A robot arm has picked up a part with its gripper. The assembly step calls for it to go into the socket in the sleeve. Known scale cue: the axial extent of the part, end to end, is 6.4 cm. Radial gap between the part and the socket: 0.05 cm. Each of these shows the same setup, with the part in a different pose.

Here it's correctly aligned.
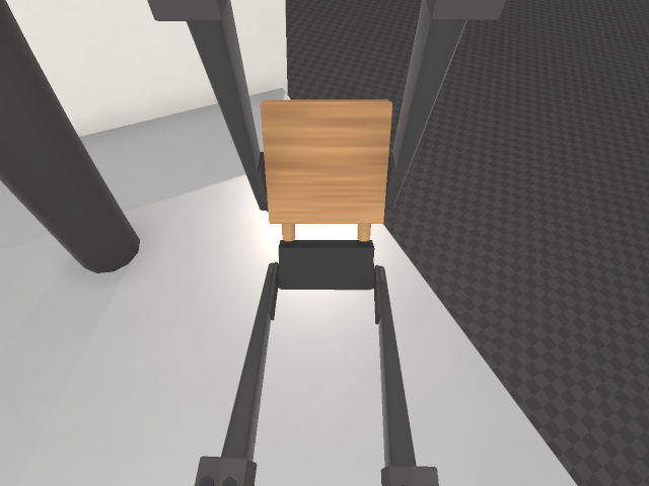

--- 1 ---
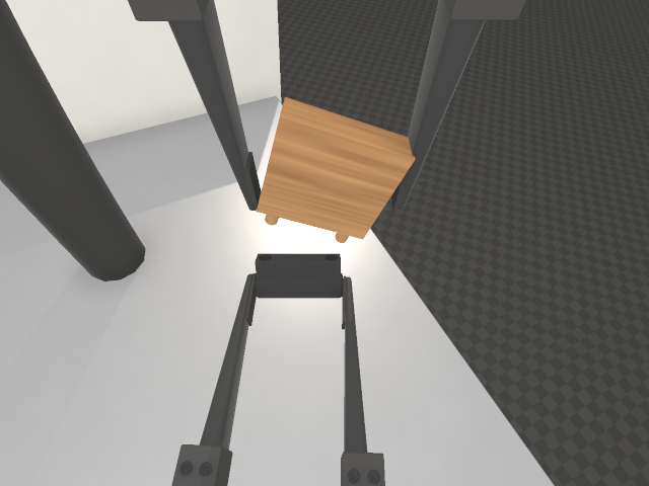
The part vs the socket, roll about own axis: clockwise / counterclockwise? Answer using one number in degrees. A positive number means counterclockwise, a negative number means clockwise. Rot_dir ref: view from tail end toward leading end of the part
0
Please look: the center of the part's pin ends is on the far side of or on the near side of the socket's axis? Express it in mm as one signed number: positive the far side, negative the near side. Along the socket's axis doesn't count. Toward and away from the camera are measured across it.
-8
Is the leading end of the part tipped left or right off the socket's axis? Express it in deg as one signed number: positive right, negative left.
-16
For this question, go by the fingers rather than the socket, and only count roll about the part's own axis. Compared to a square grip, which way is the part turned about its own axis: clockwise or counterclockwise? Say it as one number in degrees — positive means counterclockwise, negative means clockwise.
-4

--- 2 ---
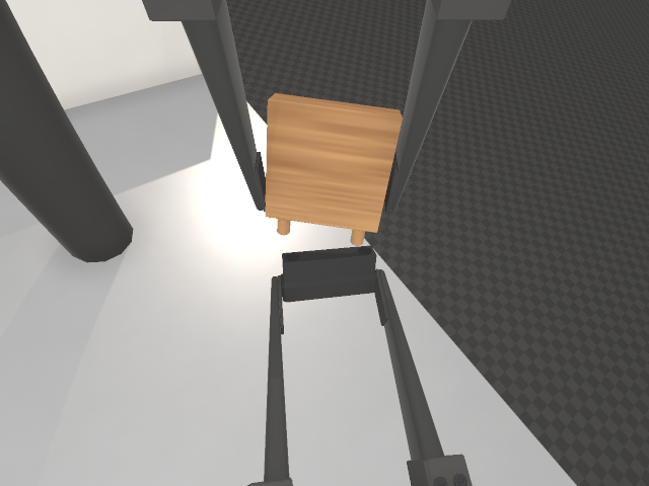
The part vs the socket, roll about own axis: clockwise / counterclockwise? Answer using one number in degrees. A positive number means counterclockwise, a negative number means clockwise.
-16
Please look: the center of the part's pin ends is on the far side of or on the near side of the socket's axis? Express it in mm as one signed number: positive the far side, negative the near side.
+3
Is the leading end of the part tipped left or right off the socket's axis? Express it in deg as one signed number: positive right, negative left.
-6
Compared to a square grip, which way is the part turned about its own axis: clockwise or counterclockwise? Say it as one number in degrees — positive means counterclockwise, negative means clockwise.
-5

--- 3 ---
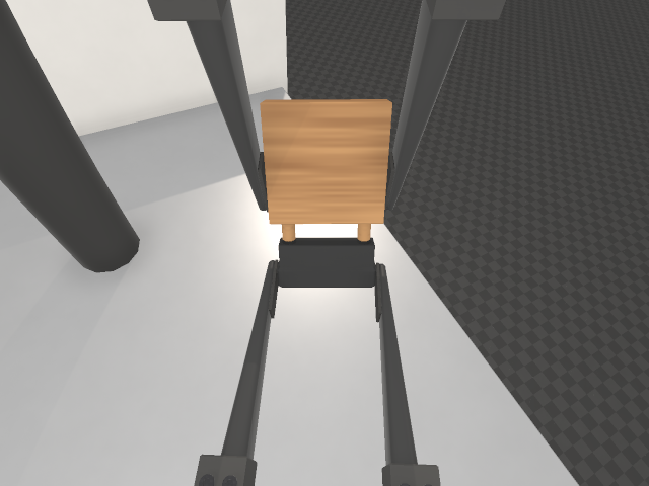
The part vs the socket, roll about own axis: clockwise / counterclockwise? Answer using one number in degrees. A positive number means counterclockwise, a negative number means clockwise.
0
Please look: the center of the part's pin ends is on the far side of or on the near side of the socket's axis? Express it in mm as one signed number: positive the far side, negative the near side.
0
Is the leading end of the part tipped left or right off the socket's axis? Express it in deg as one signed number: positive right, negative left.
0
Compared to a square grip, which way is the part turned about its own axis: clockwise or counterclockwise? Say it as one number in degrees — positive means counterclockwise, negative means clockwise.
0

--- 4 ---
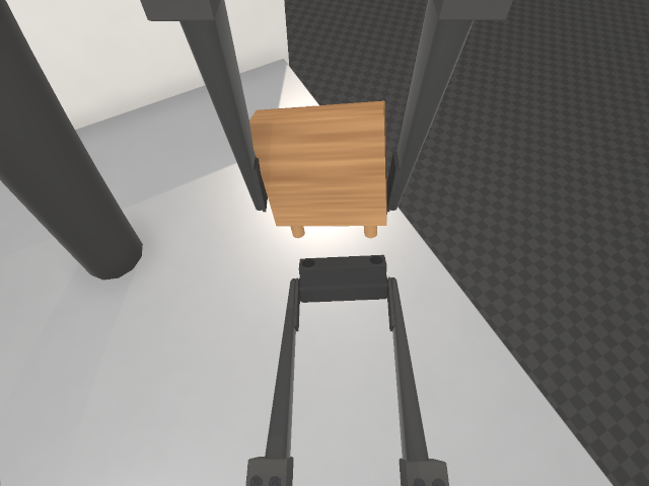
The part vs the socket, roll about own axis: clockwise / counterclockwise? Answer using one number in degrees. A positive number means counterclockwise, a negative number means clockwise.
-9
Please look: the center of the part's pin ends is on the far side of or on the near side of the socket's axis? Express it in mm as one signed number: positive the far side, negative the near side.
-3
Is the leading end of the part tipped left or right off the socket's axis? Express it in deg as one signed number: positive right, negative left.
+4
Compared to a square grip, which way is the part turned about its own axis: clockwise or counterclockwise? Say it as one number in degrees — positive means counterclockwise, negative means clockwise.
-8

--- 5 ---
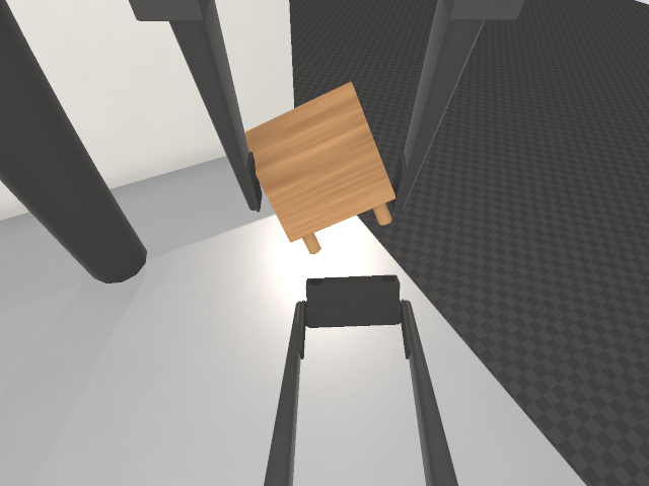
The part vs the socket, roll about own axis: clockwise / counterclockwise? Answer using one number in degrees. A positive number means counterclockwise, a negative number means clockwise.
0
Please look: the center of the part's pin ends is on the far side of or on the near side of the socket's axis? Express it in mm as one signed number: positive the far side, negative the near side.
0
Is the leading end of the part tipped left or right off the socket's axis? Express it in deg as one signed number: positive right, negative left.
+21
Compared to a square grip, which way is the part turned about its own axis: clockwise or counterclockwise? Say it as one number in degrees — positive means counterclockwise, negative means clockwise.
0

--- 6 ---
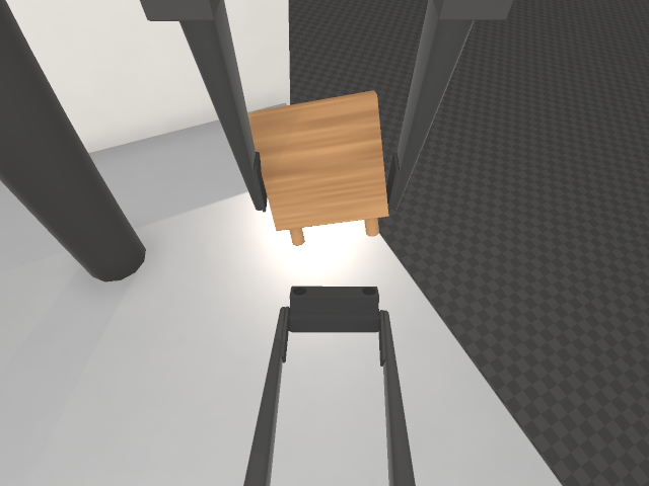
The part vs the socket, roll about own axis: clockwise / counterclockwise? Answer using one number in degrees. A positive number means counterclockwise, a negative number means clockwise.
-3
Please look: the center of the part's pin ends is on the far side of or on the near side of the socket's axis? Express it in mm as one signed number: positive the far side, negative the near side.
0
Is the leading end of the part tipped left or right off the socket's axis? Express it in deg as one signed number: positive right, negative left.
+9
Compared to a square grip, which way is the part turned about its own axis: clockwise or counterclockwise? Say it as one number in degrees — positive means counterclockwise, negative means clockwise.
-3

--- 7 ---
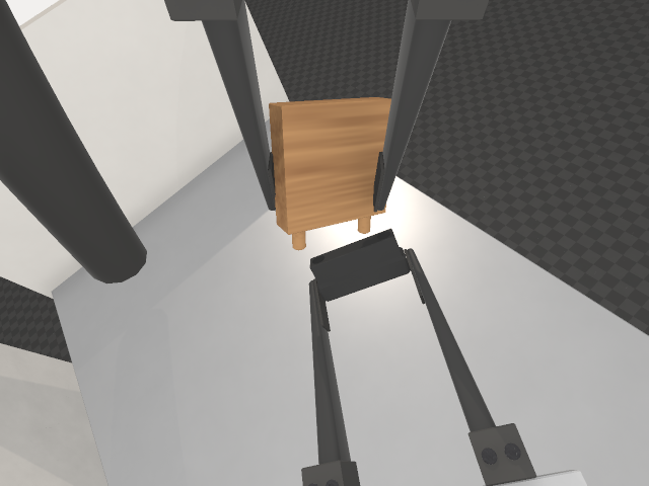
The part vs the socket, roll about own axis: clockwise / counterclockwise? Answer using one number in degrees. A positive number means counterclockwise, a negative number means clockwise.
+30
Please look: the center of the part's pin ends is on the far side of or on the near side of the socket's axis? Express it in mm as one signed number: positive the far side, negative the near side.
-7
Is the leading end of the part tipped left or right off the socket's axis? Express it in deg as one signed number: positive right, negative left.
-23
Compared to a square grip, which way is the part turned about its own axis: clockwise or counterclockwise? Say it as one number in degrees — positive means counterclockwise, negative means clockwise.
+30
